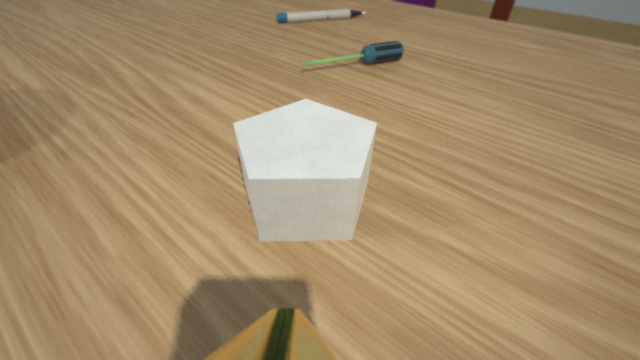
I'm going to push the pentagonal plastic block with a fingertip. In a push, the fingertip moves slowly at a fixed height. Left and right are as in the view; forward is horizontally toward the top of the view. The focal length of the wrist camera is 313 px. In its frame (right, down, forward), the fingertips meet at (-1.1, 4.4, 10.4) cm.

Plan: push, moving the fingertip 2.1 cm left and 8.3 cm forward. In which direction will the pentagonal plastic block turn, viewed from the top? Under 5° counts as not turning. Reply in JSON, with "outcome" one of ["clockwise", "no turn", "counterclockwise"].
{"outcome": "clockwise"}

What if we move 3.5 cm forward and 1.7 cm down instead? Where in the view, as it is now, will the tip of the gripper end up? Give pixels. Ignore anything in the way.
(293, 255)

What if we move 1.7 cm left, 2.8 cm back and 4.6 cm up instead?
(156, 344)

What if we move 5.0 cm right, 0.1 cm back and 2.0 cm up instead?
(457, 286)
